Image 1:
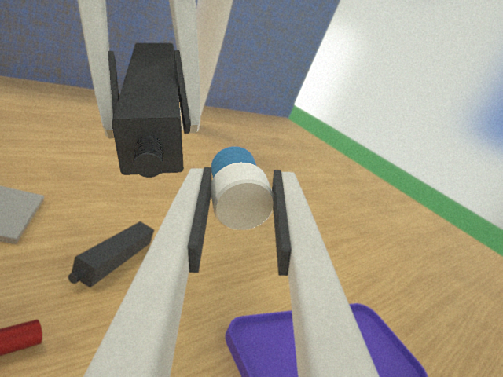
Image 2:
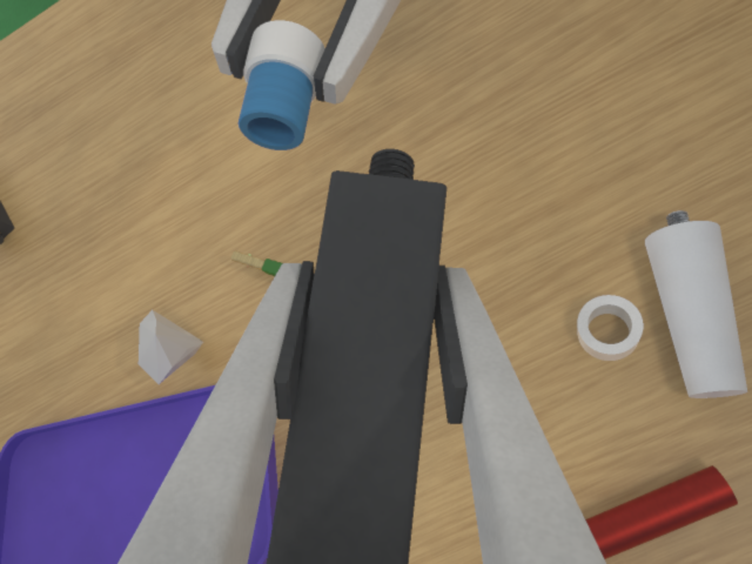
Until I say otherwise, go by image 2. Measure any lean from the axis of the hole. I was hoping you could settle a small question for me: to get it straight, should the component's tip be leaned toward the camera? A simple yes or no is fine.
Yes

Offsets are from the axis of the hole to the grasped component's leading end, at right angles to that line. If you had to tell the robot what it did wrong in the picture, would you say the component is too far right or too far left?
I'd say it's too far right.

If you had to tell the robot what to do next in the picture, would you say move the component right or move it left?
I'd say move it left.

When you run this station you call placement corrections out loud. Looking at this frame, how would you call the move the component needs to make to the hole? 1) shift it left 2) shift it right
1
